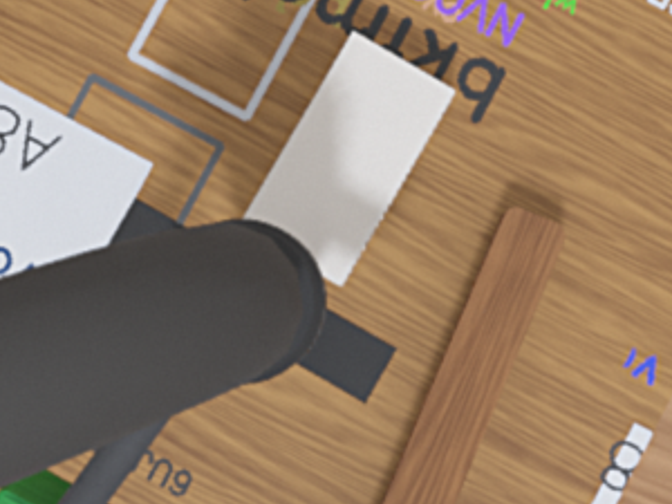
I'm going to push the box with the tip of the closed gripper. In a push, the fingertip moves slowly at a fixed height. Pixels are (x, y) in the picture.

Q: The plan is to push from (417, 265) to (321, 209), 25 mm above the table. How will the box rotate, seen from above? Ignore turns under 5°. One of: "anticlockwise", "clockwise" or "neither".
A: clockwise
